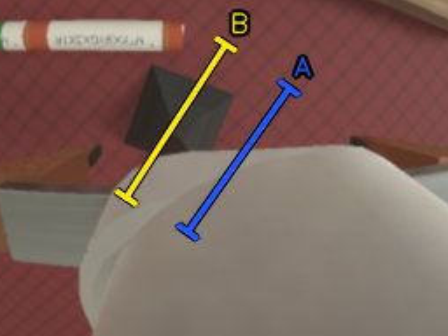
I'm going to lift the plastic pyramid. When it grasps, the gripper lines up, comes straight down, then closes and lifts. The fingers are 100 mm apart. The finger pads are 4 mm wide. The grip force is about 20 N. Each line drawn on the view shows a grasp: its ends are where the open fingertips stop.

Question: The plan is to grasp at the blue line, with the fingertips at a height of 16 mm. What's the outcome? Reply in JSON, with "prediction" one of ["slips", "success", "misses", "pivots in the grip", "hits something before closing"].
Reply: {"prediction": "misses"}
